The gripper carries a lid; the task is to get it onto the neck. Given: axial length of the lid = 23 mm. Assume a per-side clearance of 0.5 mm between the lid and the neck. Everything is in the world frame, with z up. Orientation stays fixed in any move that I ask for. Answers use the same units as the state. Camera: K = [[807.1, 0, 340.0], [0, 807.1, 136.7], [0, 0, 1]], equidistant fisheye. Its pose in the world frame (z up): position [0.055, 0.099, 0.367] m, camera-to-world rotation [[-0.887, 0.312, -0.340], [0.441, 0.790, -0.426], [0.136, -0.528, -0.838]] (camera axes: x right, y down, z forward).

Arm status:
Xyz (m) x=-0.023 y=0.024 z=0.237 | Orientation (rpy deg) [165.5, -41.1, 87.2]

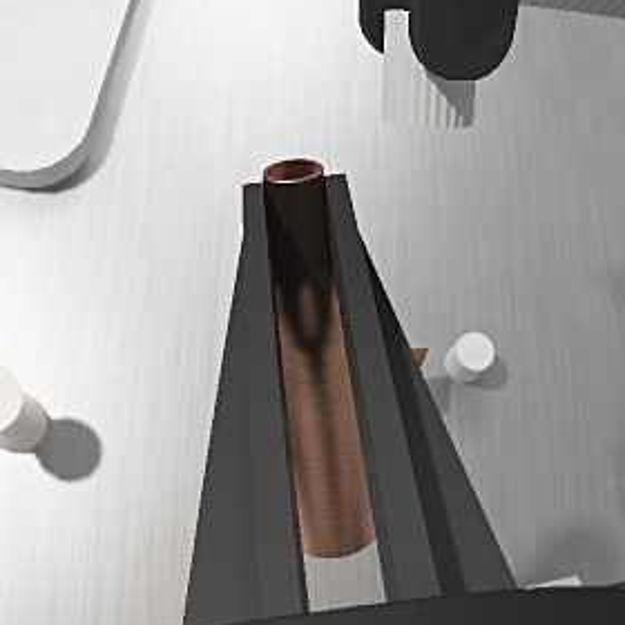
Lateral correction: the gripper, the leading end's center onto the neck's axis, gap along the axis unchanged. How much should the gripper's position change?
x=0.030 y=-0.004 z=0.001
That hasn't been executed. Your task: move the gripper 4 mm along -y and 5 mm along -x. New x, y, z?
x=-0.028 y=0.020 z=0.237
